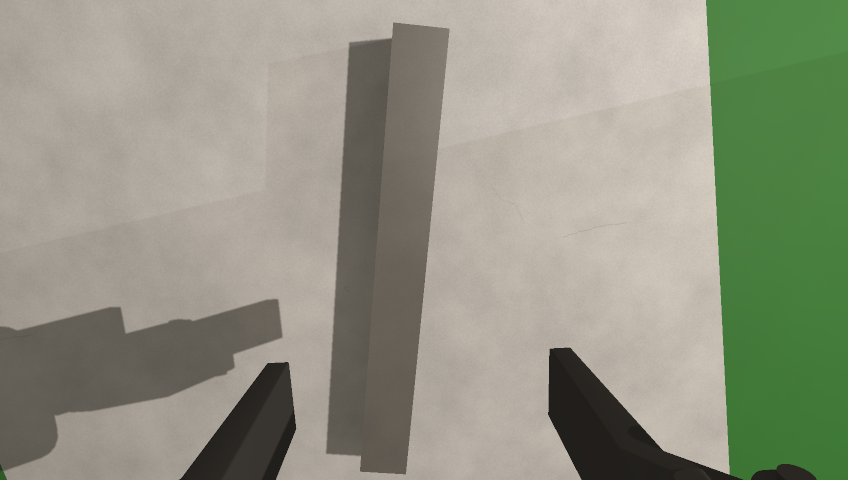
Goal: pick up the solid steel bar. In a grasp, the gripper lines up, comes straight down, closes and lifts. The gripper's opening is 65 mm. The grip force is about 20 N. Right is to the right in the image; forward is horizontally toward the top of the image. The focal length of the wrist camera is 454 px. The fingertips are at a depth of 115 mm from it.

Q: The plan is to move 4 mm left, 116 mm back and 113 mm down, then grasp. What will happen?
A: It slips out as the fingers close.

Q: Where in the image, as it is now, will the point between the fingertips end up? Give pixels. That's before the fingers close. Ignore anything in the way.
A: (409, 473)

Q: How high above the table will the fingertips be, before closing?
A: 20 mm

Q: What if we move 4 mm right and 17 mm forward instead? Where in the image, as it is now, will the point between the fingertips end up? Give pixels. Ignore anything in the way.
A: (437, 327)

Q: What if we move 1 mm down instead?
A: (421, 387)
